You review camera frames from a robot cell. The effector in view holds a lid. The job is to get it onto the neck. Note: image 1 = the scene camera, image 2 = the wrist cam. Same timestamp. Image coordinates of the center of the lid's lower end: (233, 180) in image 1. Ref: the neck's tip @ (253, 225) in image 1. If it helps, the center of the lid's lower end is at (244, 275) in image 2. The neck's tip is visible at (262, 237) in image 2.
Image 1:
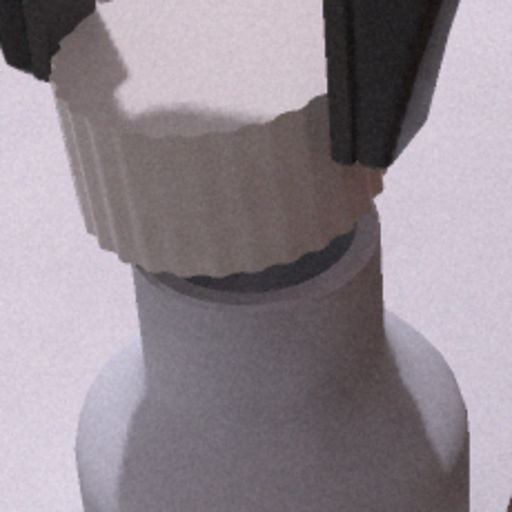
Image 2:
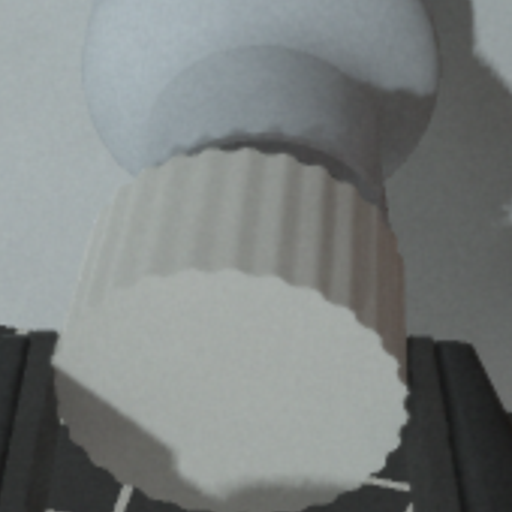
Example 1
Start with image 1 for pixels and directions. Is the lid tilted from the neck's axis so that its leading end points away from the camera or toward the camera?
toward

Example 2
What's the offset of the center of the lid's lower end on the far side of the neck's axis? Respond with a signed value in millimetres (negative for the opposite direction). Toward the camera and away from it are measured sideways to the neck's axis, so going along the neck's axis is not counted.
0.8

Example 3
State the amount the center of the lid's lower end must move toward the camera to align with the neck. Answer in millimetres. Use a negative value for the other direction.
0.8

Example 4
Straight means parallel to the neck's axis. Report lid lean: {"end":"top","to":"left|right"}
{"end":"top","to":"left"}

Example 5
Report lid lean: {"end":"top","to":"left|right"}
{"end":"top","to":"left"}

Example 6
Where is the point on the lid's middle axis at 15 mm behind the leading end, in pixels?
(210, 57)

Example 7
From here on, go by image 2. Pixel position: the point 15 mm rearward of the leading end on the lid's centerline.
(229, 390)

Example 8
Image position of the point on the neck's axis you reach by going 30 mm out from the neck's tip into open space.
(265, 477)

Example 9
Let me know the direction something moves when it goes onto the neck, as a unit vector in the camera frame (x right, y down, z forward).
[0.00, -0.55, 0.84]

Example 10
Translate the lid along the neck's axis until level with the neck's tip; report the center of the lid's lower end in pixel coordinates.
(244, 239)

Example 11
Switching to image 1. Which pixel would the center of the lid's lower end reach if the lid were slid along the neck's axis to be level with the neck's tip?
(236, 221)
